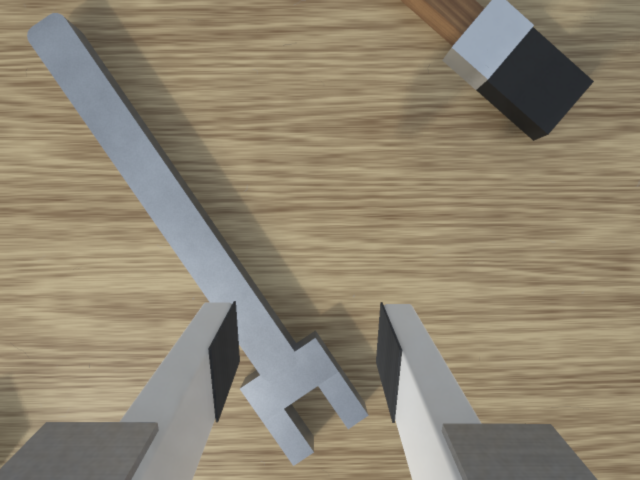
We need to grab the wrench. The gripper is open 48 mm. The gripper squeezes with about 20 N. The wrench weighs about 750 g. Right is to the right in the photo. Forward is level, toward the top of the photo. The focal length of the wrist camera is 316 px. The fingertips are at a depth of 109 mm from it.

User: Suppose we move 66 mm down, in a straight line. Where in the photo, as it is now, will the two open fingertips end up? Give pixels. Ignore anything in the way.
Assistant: [267, 293] and [354, 294]

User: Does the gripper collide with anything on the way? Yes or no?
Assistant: Yes

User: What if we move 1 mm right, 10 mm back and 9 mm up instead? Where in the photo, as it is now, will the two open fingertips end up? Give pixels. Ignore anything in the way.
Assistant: [235, 373] and [387, 374]

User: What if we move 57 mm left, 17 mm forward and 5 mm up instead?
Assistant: [56, 284] and [205, 286]

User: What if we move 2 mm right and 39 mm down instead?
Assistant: [262, 305] and [365, 306]
